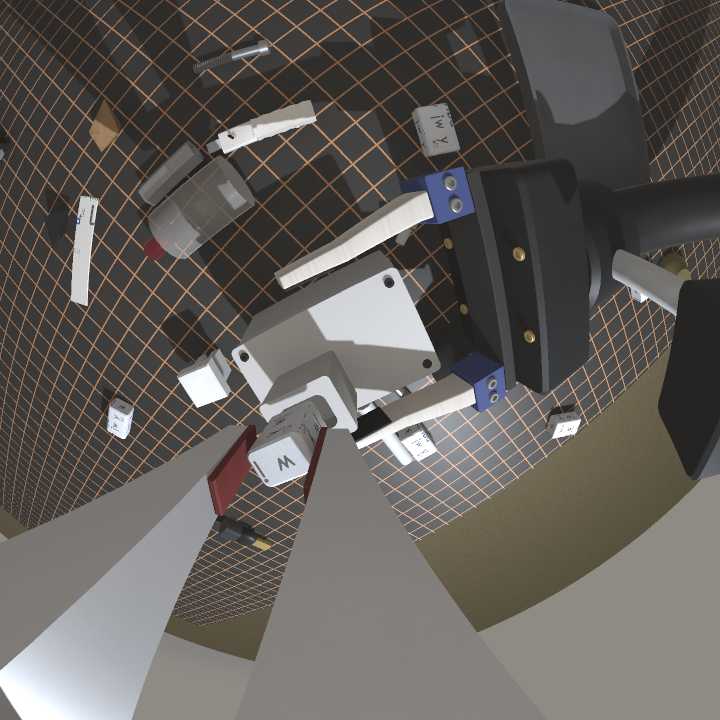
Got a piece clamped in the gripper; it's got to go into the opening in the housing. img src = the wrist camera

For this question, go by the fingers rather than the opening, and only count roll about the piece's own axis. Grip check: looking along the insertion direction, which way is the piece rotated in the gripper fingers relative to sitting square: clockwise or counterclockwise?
Counterclockwise
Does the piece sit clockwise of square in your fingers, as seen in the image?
No
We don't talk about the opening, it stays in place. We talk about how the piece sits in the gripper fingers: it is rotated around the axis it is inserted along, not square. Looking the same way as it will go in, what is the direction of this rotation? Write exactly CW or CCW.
CCW
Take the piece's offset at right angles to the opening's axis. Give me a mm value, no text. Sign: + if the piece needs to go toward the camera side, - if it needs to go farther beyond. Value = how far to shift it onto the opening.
-1.1
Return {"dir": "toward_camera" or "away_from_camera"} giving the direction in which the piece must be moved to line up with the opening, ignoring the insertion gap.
{"dir": "away_from_camera"}
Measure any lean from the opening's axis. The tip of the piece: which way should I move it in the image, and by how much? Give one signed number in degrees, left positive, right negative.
3.1°
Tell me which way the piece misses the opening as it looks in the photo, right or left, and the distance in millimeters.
Left, 2.7 millimeters
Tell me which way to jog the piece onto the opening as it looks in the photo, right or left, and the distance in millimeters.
Right, 2.7 millimeters
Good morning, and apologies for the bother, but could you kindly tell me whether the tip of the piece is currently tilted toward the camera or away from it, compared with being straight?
Away
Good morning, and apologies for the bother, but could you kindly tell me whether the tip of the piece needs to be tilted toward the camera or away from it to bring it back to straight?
Toward
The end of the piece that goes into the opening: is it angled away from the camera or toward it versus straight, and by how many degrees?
Away from the camera, 5.7°
